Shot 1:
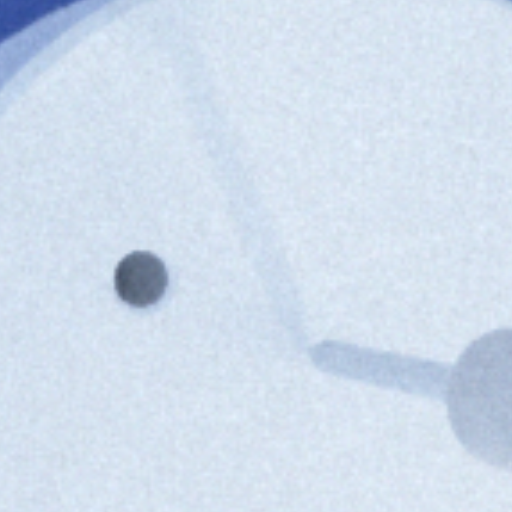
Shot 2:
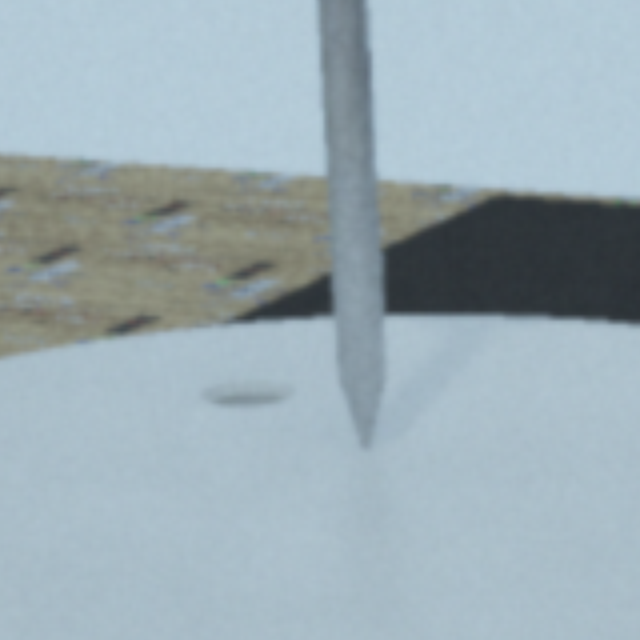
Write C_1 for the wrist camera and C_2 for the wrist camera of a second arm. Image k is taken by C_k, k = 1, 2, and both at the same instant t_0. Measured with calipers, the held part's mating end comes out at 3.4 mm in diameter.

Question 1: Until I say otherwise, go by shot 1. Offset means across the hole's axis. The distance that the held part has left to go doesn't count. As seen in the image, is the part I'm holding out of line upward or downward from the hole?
downward
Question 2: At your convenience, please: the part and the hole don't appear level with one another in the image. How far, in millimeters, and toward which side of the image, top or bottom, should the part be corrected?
Toward the top, 3.9 mm
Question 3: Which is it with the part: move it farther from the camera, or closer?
Move it closer to the camera, 18.3 mm.
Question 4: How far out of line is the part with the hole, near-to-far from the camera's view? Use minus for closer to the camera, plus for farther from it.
+18.3 mm
